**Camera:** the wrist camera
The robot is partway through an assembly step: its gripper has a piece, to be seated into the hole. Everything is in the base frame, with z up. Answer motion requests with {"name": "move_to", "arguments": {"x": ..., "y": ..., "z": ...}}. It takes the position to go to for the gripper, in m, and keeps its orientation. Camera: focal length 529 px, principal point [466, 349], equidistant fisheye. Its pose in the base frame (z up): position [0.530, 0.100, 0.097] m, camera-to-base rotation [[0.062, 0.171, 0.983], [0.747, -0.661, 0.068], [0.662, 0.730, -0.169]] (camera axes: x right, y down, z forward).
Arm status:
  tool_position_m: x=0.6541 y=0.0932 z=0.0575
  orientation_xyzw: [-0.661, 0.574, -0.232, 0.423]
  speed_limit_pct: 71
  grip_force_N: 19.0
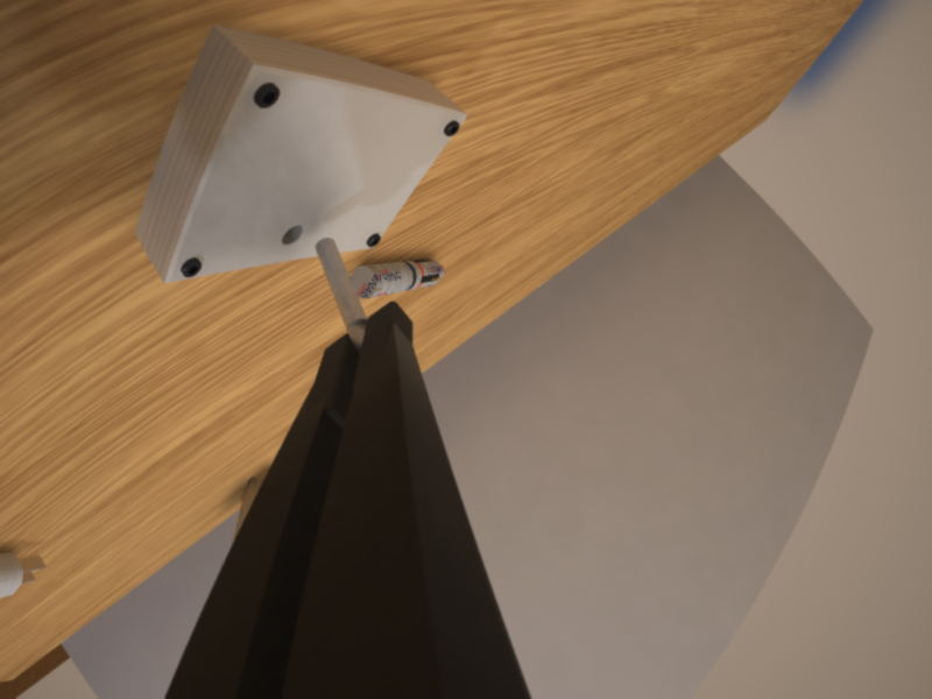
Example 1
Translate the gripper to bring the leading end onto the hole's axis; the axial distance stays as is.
{"name": "move_to", "arguments": {"x": 0.6515, "y": 0.0881, "z": 0.0575}}
